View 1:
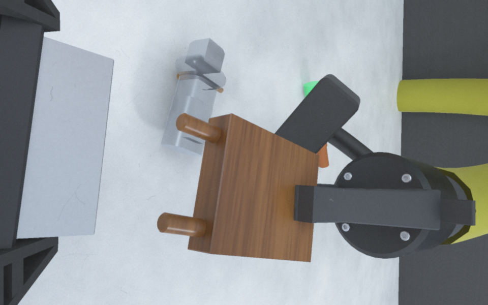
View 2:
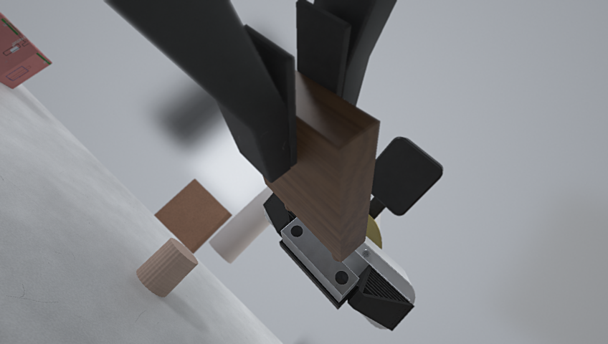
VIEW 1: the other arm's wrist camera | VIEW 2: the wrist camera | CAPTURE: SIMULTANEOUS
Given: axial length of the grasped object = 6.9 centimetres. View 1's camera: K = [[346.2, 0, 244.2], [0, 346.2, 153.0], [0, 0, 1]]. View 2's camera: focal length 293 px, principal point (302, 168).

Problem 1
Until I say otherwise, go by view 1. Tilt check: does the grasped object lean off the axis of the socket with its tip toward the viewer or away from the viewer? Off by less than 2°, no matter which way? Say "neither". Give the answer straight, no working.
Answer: neither
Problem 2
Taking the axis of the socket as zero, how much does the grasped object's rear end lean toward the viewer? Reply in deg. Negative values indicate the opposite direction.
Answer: 1
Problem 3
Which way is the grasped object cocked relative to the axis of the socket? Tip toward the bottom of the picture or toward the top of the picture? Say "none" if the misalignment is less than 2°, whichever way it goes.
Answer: up
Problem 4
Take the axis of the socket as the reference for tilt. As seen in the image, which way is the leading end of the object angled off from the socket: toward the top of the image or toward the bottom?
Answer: top
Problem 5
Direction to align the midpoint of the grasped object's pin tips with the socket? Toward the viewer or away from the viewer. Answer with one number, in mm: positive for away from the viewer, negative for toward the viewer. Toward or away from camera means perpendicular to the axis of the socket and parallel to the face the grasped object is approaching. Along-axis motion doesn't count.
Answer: 0.5
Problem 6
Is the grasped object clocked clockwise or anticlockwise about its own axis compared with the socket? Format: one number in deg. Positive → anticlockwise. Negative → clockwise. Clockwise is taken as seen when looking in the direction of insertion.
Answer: -3
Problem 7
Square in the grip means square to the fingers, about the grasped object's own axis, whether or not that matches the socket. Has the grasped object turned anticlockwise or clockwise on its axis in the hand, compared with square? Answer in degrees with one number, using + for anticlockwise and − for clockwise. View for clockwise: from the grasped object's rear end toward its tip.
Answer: -3
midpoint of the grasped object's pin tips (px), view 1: (171, 169)
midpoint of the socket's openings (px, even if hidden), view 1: (95, 145)
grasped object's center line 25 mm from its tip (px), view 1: (231, 186)
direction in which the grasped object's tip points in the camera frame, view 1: [-0.68, -0.26, -0.69]
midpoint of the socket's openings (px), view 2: (318, 253)
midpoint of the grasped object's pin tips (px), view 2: (313, 229)
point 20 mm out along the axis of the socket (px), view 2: (319, 238)
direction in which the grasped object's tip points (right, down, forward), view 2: [0.11, 0.64, 0.76]
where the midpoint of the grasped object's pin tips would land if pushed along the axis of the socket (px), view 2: (312, 246)
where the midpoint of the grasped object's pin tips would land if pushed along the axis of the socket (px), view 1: (93, 161)
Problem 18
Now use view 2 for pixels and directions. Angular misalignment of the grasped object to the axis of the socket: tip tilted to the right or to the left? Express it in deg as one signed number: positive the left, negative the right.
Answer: -6
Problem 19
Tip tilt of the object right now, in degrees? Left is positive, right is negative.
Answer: -6°
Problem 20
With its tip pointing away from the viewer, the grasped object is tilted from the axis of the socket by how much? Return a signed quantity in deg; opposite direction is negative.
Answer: -6
